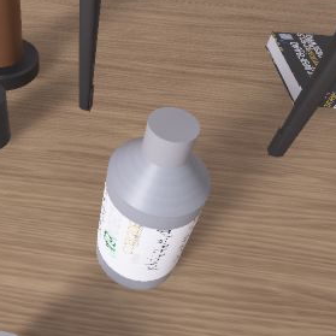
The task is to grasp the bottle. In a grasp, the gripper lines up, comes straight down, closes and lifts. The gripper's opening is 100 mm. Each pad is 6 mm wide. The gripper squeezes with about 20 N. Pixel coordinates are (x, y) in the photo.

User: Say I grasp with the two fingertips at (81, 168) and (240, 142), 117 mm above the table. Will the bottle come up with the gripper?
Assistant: Yes.
